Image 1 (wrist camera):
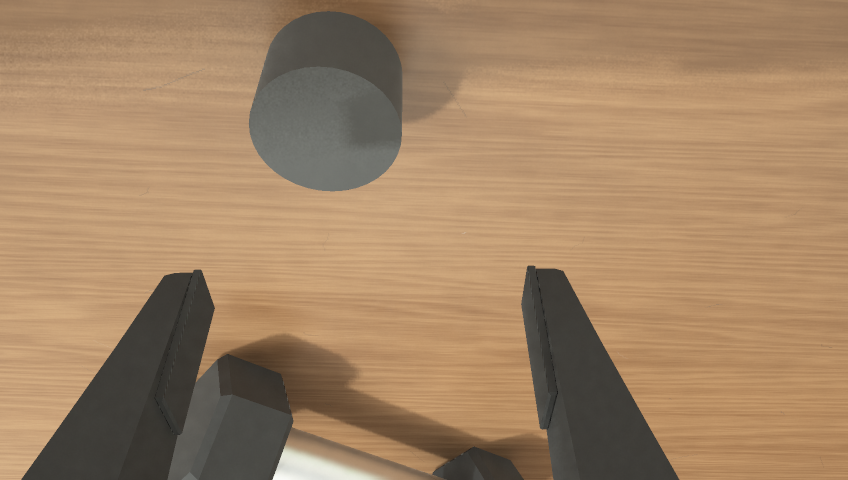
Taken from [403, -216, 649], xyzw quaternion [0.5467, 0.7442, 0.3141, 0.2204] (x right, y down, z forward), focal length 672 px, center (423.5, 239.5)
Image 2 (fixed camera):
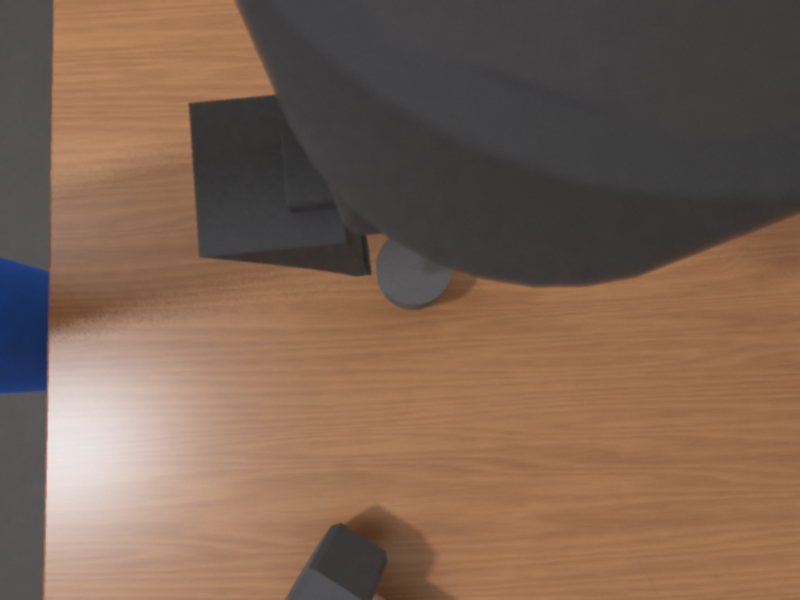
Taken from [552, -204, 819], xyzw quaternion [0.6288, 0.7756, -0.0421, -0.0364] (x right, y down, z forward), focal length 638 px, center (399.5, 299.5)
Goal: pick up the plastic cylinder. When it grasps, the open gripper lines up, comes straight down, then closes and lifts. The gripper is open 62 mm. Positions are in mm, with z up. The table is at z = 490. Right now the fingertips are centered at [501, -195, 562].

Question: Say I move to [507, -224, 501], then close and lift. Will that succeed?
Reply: No
